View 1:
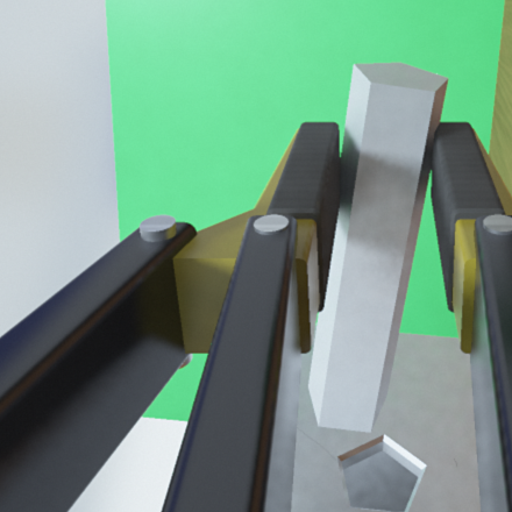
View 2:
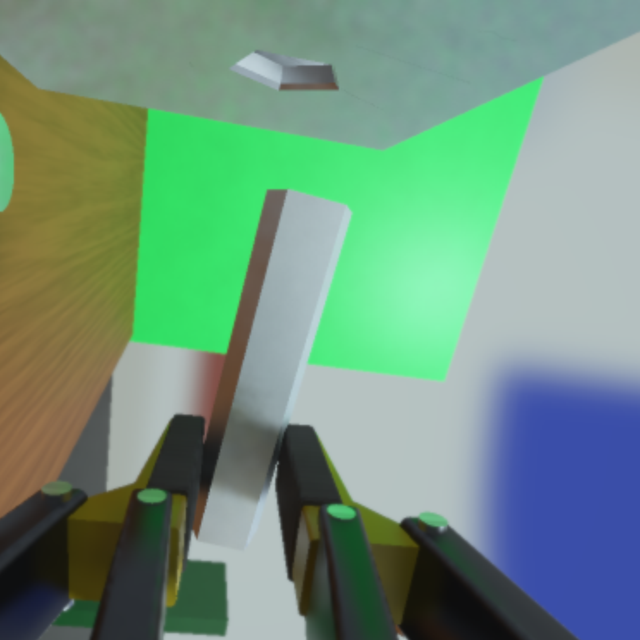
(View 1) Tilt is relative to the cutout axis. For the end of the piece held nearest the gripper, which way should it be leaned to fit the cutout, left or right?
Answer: left
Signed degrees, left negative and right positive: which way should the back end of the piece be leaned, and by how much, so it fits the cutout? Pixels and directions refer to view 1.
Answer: -6°
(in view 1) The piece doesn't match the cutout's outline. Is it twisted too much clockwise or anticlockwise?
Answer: anticlockwise
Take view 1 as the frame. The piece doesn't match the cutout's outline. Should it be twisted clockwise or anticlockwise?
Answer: clockwise
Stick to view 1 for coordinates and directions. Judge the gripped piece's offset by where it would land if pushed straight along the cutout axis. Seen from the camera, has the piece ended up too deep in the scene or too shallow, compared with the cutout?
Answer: Too deep
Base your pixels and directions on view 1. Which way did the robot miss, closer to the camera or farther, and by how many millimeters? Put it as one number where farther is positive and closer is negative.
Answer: +0.7 mm
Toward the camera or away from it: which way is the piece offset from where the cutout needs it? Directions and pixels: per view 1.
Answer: Away
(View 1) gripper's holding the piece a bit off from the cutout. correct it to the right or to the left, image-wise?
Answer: to the right
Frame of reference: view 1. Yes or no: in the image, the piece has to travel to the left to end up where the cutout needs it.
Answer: No
